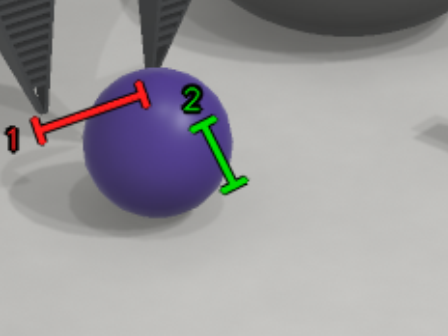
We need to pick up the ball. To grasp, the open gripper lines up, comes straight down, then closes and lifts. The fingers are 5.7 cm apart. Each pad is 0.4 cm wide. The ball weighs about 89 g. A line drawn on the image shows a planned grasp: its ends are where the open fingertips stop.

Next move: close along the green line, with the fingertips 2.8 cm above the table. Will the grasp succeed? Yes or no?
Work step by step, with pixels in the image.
Open fingertips: [203, 124] and [234, 185]
Way in: a finger hits the ball at [199, 98].
Answer: No
